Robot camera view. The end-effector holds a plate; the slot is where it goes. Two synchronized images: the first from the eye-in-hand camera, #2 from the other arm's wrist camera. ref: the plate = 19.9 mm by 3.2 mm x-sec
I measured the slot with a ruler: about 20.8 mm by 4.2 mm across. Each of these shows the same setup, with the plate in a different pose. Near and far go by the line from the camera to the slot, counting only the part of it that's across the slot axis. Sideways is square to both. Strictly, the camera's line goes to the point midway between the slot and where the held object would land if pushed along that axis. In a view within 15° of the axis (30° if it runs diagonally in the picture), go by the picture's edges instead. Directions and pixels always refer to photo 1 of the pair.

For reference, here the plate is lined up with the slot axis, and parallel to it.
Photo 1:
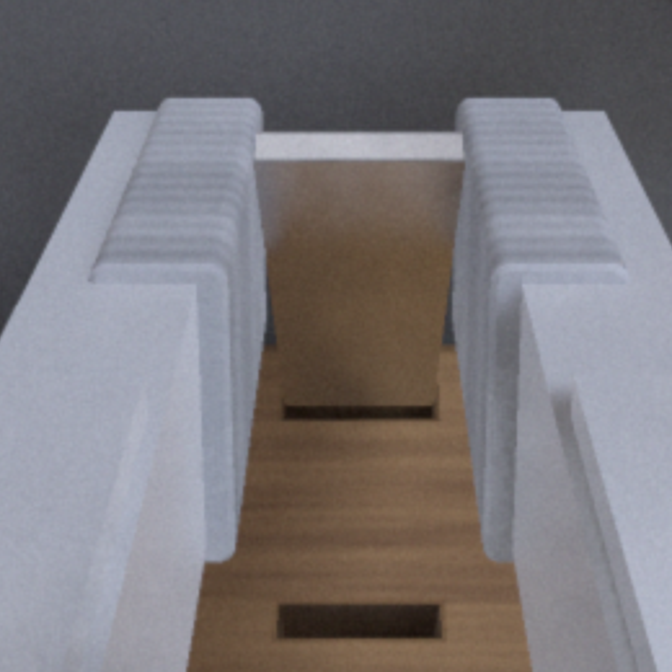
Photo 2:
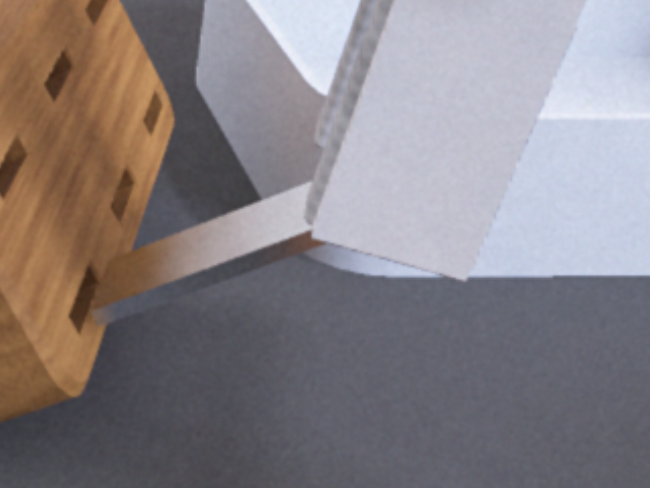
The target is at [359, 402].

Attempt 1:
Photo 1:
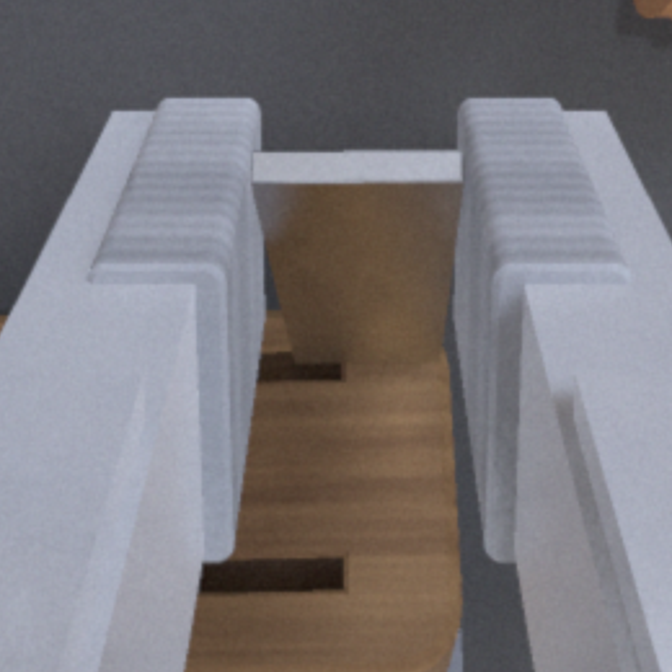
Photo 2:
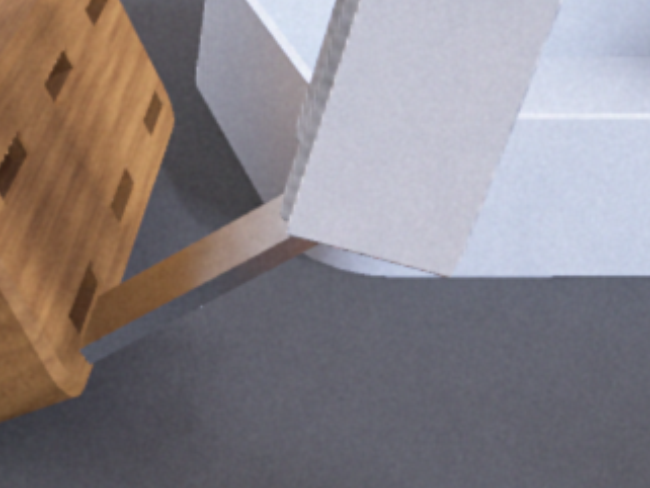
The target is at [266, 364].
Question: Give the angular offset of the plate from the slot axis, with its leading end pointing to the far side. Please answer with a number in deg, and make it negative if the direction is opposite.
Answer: 8
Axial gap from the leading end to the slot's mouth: 4 mm

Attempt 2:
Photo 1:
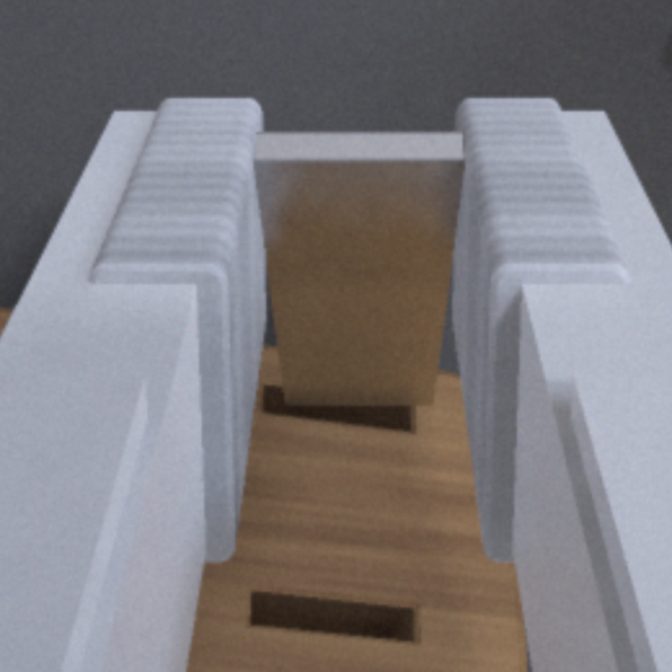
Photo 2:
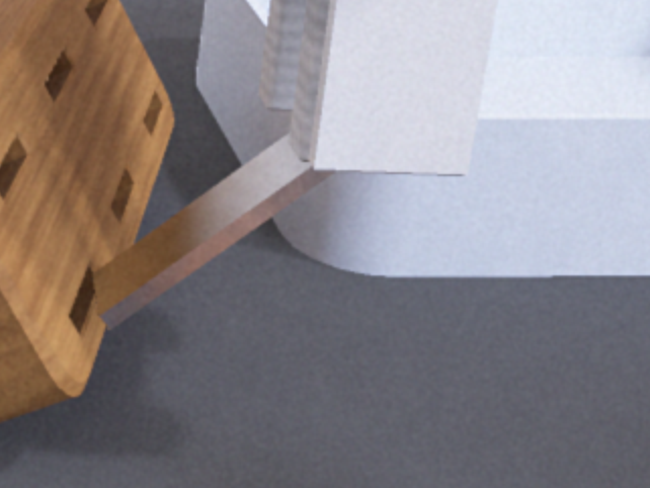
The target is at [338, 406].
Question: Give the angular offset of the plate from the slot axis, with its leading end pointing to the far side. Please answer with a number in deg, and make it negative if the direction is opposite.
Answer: 15
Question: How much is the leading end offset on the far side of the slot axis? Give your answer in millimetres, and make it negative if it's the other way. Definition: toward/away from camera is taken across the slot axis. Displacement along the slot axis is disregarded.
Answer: 1
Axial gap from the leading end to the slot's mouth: 3 mm

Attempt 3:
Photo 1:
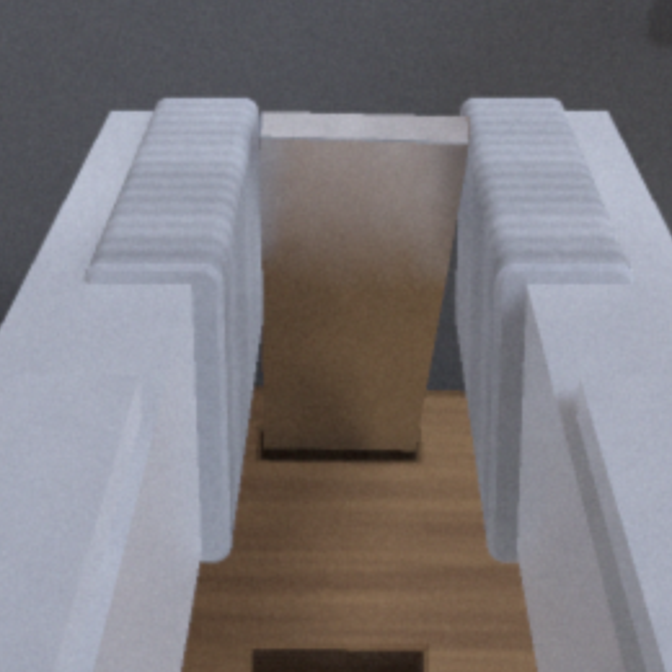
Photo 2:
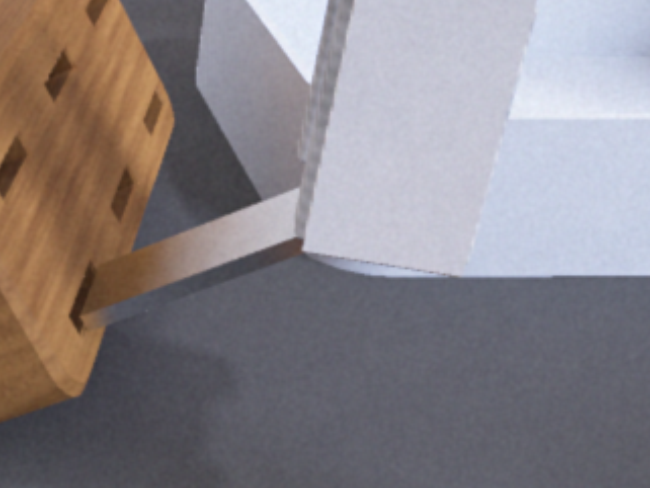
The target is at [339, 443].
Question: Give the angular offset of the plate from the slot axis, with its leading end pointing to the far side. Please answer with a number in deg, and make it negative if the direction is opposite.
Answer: 0
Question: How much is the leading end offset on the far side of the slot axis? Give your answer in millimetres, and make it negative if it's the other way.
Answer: 0
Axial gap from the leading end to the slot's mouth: 1 mm

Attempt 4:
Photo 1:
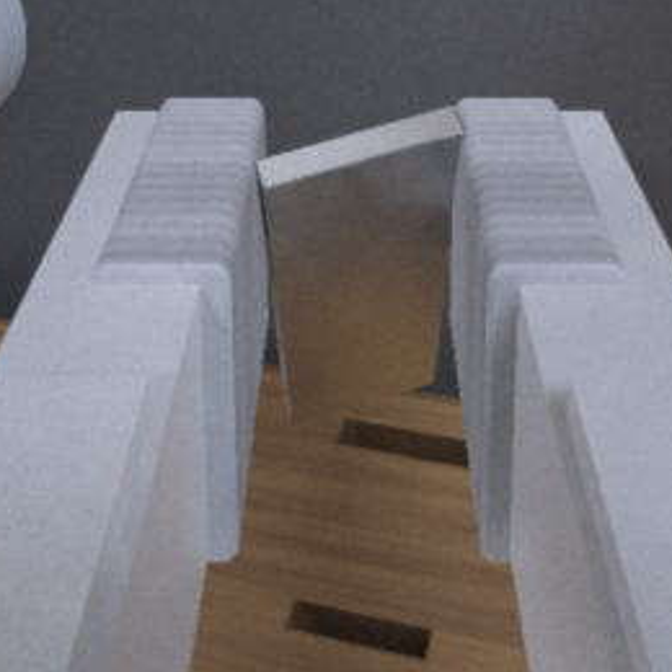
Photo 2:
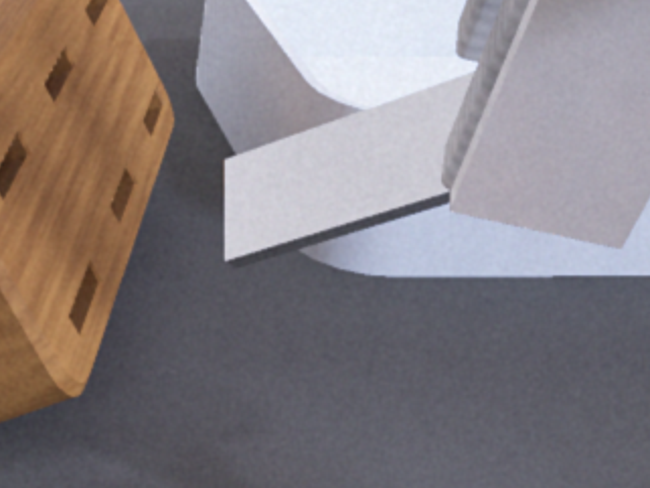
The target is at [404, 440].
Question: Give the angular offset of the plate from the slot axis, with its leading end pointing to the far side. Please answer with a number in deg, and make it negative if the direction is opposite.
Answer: 8
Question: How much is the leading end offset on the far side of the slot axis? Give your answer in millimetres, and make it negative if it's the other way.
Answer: -4
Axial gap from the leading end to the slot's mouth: 30 mm
